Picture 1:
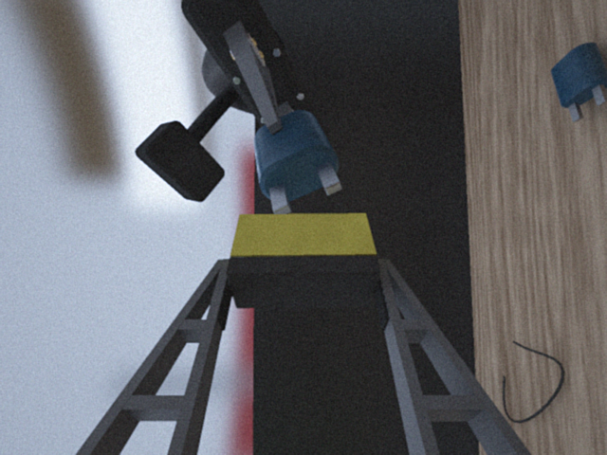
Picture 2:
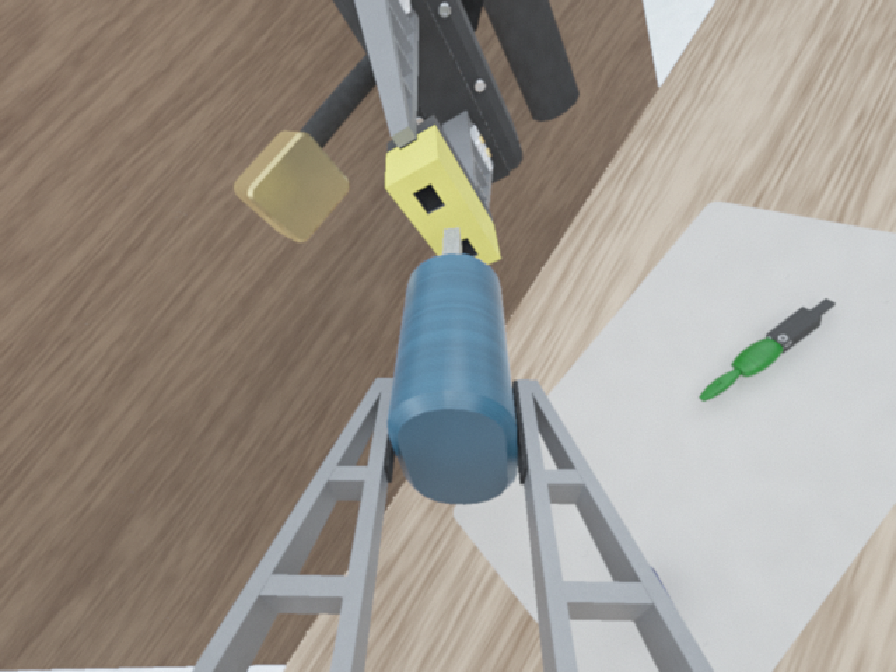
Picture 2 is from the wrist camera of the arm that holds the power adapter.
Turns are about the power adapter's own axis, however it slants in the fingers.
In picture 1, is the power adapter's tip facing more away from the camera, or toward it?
Toward

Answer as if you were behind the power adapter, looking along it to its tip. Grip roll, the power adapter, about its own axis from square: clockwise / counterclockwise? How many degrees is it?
Counterclockwise, 6.6°

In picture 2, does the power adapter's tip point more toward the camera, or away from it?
Away

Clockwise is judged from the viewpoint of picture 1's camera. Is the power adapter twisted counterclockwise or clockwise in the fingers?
Clockwise
